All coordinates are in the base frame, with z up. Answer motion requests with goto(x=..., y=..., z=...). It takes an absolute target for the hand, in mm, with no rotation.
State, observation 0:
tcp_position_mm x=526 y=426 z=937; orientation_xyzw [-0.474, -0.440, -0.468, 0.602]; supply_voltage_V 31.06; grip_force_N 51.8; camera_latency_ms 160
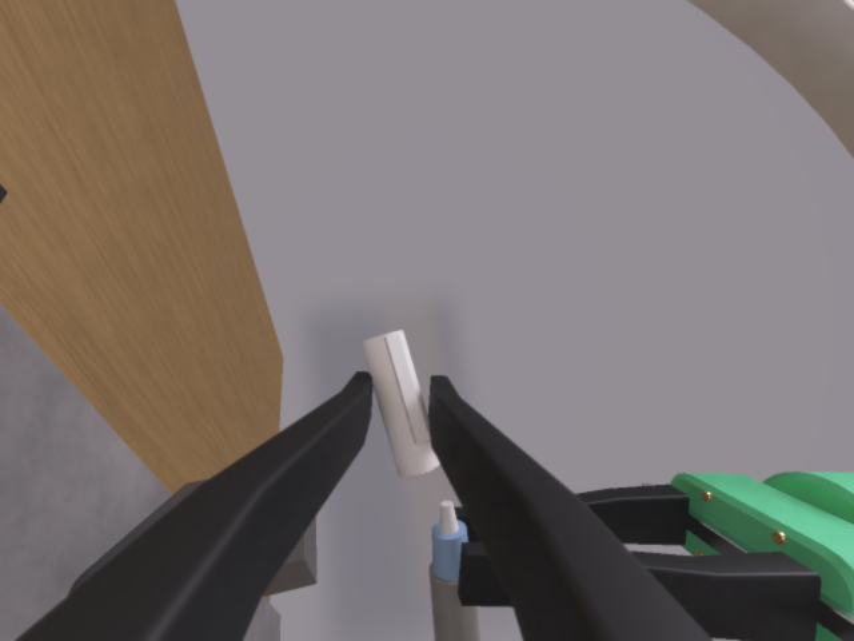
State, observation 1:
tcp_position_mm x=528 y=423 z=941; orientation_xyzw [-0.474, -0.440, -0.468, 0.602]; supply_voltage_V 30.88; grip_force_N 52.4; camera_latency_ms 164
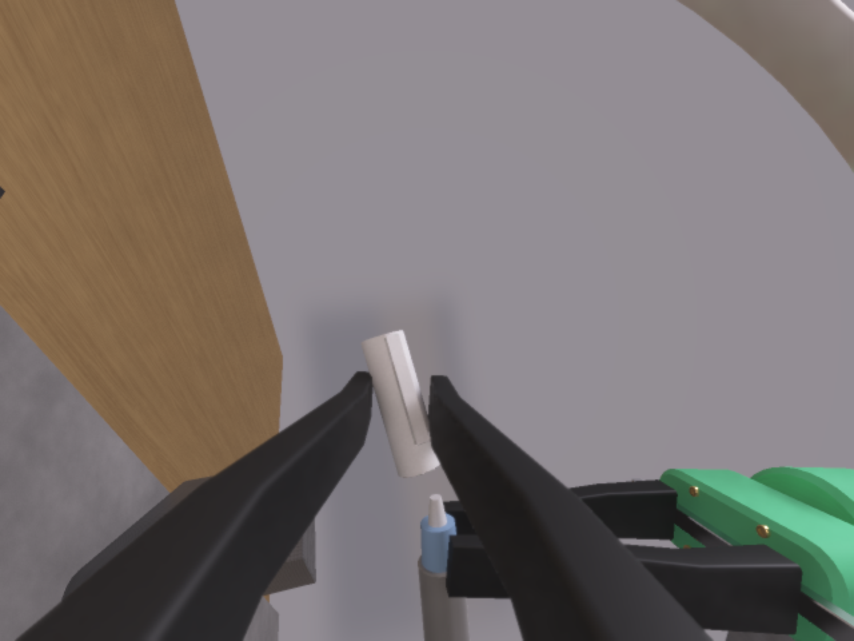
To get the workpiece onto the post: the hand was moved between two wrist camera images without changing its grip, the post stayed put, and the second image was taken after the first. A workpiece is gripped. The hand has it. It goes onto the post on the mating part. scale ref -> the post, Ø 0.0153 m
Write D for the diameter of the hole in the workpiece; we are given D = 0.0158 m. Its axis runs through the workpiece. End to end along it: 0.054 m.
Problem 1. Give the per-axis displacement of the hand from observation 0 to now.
x=2 y=-3 z=4
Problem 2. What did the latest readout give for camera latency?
164 ms
